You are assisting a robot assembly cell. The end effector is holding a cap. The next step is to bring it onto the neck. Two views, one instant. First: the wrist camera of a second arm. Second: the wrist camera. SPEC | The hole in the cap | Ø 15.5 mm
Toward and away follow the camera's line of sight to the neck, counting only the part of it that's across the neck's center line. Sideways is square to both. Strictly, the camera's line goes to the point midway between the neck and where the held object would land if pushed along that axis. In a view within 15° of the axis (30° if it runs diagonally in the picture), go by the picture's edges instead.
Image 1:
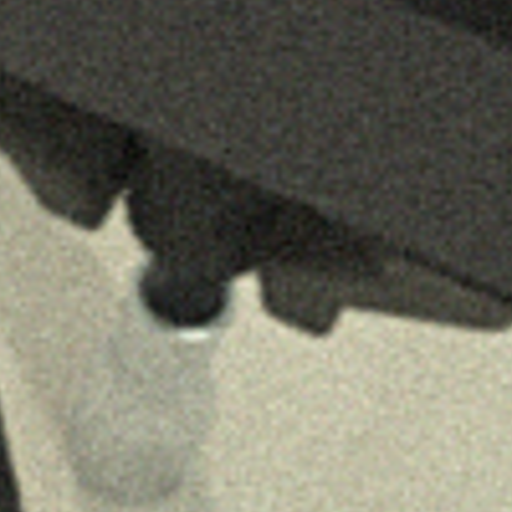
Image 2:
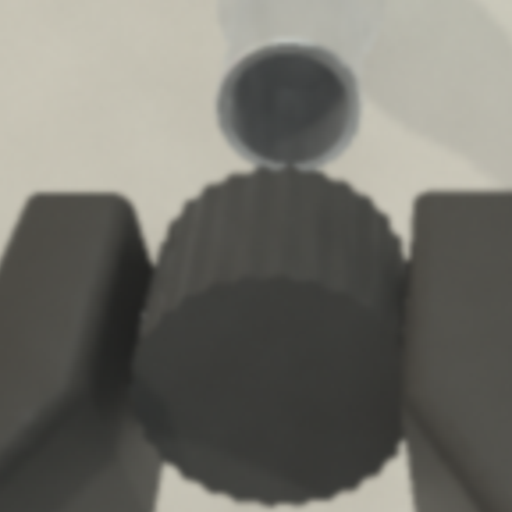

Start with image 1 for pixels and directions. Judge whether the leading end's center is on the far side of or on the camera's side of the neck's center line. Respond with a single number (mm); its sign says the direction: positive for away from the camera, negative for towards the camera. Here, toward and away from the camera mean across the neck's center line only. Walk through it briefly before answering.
Image 1: leading end at (208, 206), neck at (184, 289)
Image 2: leading end at (282, 279), neck at (288, 109)
Let g be the gap along the axis, d the offset away from image 1's camera, and s the offset to the right in image 1
s ≈ -0.4 mm
In image 1 it looks 10.0 mm out along the axis: 0.51 g + 0.86 d = 10.0
In image 2 it looks 13.4 mm out along the axis: 0.42 g - 0.84 d - 0.35 s = 13.4
Solving: g = 25.1 mm, d = -3.2 mm
Final answer: -3.2

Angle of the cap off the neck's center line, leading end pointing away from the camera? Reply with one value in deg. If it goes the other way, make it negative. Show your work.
If it were straight, the cap would be seen about 33° from end-on
It's seen about 33° from end-on
Its back end leans 33 - 33 = 0°
Final answer: 0
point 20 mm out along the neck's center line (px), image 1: (212, 208)
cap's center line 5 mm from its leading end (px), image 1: (216, 184)
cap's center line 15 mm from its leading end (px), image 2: (274, 392)
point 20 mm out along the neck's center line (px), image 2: (278, 211)
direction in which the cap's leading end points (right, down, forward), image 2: [-0.11, -0.51, 0.85]
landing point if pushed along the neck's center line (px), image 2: (294, 141)
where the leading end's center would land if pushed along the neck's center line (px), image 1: (173, 309)
